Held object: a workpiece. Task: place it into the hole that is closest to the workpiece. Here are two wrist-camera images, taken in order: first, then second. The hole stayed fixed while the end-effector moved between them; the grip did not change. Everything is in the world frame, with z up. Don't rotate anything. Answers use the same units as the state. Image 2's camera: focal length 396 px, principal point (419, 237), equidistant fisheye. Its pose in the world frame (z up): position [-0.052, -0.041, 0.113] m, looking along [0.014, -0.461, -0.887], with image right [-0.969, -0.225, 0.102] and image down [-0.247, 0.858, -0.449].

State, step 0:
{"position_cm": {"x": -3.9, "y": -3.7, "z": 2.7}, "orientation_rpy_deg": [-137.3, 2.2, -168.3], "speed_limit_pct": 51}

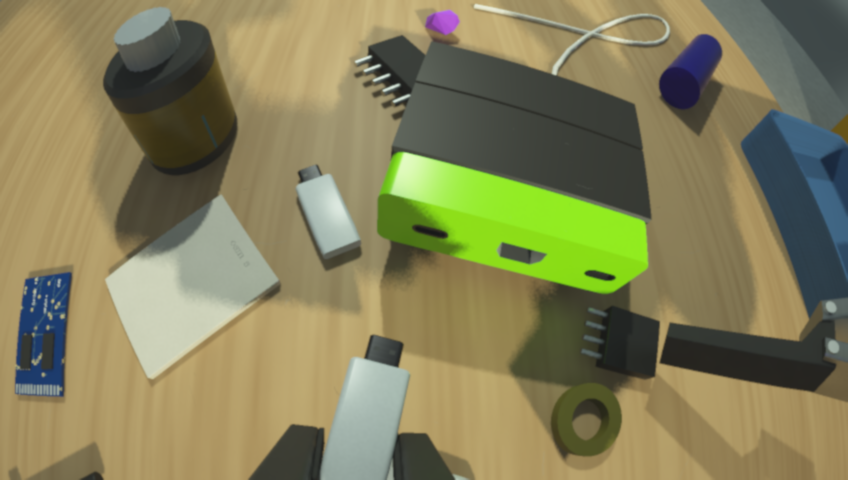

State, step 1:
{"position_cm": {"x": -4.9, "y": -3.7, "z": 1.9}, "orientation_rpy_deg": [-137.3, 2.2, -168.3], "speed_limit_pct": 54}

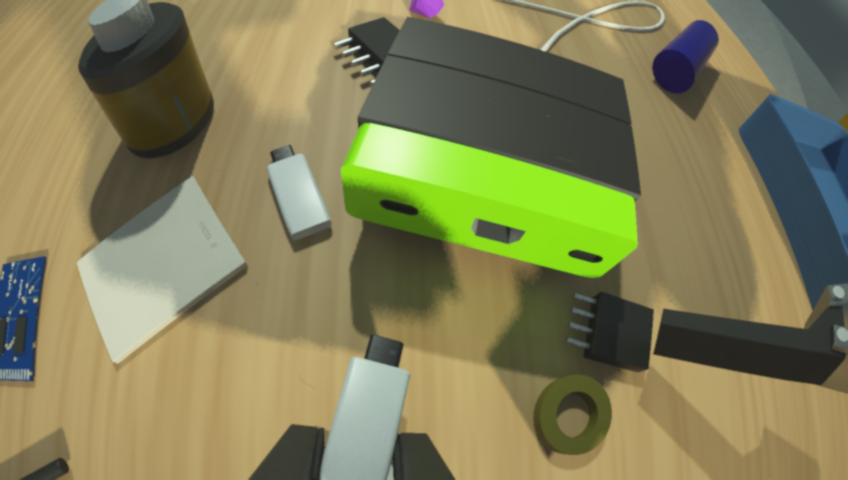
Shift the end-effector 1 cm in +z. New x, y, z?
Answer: {"x": -4.9, "y": -3.7, "z": 2.9}
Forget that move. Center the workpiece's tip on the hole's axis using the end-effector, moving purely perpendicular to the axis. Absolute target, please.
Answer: {"x": -4.3, "y": -3.7, "z": 2.2}
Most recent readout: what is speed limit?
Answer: 54%
